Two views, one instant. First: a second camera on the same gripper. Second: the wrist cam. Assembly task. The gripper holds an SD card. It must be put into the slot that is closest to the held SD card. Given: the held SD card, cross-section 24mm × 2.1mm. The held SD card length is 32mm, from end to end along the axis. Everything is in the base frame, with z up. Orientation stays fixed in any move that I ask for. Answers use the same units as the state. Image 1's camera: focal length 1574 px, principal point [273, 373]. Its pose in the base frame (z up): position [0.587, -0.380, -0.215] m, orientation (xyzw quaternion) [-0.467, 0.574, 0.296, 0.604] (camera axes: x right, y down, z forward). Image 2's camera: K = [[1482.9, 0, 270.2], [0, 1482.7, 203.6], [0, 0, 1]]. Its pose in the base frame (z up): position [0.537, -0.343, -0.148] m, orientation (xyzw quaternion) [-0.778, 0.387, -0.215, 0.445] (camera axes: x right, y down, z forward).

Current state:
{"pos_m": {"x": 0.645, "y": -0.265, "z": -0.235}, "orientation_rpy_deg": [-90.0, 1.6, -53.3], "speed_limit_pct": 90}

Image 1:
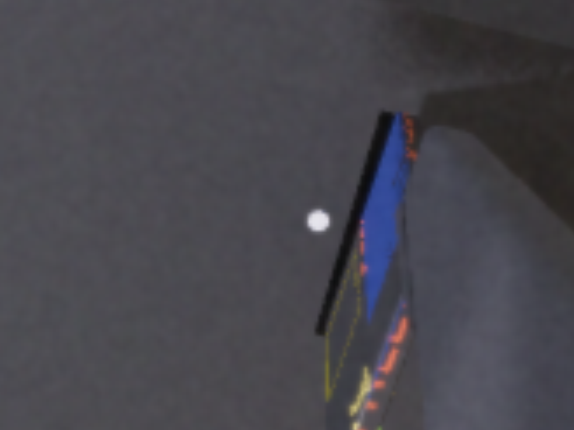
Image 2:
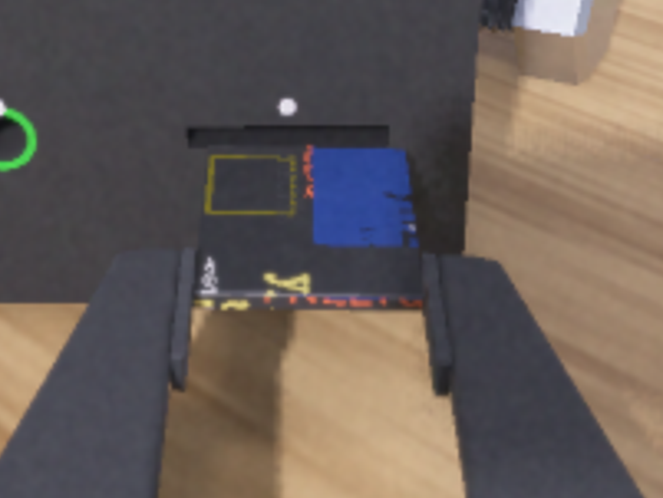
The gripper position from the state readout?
{"x": 0.645, "y": -0.265, "z": -0.235}
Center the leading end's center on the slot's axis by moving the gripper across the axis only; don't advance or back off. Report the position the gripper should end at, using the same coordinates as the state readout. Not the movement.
{"x": 0.644, "y": -0.263, "z": -0.235}
